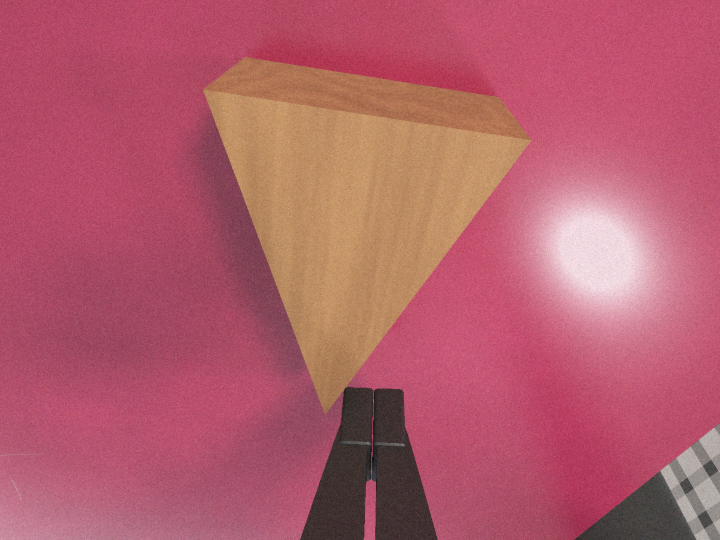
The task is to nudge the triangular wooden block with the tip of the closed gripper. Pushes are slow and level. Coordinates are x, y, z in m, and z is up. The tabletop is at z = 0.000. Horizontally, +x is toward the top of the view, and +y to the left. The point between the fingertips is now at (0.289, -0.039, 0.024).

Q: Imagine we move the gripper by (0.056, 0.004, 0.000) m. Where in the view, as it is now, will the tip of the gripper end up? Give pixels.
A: (363, 265)

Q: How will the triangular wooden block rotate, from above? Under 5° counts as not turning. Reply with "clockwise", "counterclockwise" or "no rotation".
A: clockwise
